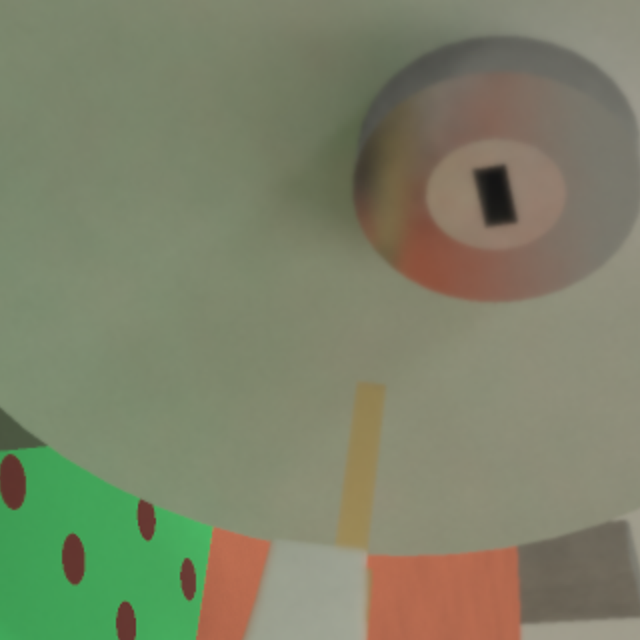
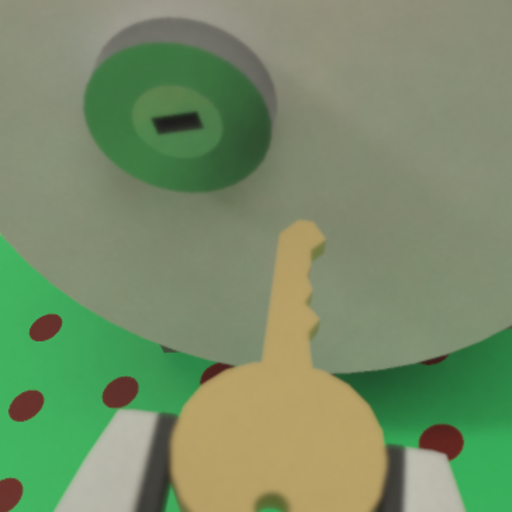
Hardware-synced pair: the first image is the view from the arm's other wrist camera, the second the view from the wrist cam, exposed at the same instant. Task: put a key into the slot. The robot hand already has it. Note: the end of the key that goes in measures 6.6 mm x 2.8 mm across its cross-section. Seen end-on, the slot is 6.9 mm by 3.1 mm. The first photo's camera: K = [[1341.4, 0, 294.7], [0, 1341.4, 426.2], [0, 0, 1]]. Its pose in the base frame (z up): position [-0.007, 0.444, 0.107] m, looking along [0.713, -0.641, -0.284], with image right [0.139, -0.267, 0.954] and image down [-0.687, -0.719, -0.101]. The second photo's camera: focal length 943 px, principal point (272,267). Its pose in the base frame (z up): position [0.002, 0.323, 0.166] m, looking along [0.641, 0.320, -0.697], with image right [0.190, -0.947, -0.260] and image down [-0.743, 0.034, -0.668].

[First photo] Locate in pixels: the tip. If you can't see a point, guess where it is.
(370,389)
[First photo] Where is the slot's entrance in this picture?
(495,196)
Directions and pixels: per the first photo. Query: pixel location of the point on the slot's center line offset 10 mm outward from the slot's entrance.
(493,268)
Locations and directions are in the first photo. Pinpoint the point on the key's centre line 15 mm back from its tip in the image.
(355,510)
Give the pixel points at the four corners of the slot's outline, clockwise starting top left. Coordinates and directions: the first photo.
(471,168), (506,163), (518,222), (485,227)
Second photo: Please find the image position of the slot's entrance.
(177,123)
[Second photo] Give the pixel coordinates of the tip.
(304,227)
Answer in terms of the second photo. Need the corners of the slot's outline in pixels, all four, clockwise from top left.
(150,117), (197,110), (204,128), (158,134)
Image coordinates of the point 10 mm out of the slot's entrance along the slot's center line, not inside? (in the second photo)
(163,172)
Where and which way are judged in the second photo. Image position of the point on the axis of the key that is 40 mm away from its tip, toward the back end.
(274,488)
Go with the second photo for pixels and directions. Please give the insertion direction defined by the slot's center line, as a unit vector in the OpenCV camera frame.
[0.12, -0.74, 0.66]
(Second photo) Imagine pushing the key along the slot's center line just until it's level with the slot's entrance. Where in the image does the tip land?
(309,189)
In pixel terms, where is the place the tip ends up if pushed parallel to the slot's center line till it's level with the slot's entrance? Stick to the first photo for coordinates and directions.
(376,334)
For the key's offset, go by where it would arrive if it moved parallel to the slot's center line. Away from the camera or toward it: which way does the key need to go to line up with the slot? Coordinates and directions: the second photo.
toward
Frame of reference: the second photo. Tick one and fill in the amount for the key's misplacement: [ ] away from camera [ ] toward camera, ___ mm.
Away from camera, 7 mm
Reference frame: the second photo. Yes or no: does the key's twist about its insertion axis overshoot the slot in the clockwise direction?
Yes
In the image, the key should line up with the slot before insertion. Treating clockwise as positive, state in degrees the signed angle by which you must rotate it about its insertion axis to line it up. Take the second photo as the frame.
-19°
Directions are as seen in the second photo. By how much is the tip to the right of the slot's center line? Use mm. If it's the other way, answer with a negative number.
20
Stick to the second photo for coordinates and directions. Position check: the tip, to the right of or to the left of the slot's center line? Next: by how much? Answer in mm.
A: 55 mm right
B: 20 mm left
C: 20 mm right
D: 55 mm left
C
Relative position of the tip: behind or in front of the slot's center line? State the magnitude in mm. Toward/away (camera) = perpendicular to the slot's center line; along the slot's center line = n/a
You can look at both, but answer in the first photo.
behind, 19 mm
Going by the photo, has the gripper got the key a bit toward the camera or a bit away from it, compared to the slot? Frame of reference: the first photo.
A bit away from the camera, 19 mm.
